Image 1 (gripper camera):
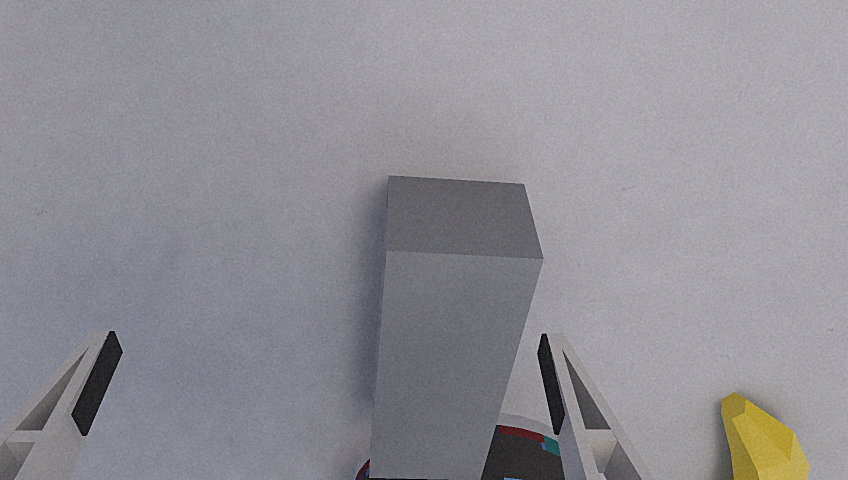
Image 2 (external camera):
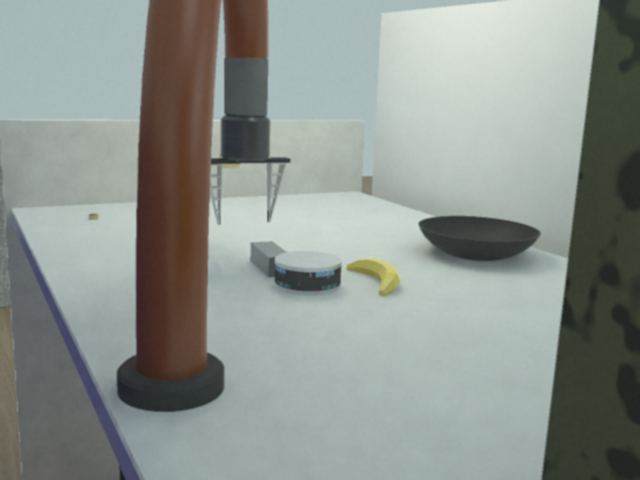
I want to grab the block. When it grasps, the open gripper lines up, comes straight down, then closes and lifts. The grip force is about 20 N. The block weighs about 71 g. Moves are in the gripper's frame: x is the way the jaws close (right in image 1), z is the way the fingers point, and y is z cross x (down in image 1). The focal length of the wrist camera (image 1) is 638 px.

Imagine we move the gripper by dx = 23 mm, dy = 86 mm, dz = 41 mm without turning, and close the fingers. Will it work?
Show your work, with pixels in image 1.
Open fingertips: [317, 428] and [546, 428]
Their height above the table: 14 mm
Way in: clear.
The fingers overlap it by 14 mm from their tips.
Width at the pads: 32 mm
Once gripped, the pads press on it head-on.
Weight: about 71 g
Center of mass: [439, 344], 39 mm horizontally from the middle of where it's gripped
The pads can hold that.
Answer: Yes.

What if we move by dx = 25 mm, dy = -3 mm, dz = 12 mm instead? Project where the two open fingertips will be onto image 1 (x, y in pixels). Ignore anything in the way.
[281, 276] and [665, 280]

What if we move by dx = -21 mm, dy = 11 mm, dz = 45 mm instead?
[104, 221] and [410, 225]

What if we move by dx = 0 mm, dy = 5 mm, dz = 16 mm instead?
[154, 297] and [521, 300]
